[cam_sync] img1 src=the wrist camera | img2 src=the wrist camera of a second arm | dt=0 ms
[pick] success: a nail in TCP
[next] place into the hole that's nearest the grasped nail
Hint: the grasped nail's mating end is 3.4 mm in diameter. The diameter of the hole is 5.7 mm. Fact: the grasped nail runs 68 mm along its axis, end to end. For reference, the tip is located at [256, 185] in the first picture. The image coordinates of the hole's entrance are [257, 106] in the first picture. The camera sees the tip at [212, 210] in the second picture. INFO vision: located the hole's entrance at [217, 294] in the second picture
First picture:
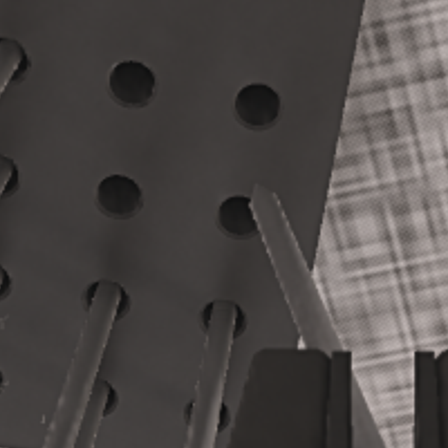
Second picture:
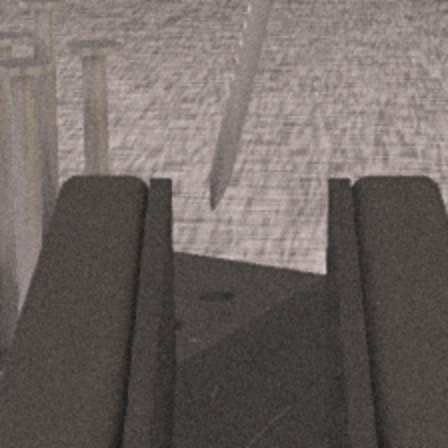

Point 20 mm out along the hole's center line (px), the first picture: [244, 173]
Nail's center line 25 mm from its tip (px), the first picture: [298, 285]
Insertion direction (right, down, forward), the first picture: [0.00, -0.48, 0.88]
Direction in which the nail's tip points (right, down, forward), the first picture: [-0.25, -0.47, 0.85]
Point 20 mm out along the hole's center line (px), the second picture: [215, 170]
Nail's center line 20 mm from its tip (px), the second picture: [241, 88]
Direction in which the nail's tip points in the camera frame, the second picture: [-0.22, 0.94, 0.27]
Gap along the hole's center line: 15 mm
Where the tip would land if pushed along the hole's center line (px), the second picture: [213, 303]
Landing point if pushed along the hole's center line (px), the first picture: [265, 135]

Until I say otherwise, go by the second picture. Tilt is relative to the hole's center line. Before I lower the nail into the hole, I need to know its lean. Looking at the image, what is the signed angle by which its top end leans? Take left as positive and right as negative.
-13°

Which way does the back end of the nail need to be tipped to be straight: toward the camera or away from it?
The back end needs to be tipped away from the camera.

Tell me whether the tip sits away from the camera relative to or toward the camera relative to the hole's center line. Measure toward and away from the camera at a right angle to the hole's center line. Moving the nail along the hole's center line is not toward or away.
Toward

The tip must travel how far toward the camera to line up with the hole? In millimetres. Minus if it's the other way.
-4
